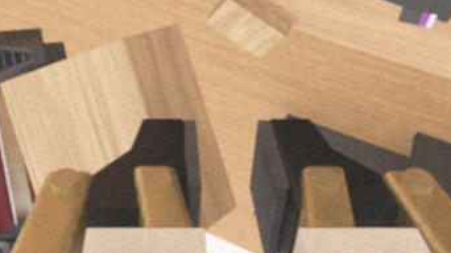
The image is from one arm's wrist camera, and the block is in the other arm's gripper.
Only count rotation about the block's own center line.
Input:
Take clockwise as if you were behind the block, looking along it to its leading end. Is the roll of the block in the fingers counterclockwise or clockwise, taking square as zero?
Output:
clockwise

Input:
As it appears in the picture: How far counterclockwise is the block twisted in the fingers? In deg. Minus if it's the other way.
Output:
8

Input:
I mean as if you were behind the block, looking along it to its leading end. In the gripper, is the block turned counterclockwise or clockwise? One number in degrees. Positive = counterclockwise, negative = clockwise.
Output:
-8

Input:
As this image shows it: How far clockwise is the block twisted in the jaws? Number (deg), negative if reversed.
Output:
-8
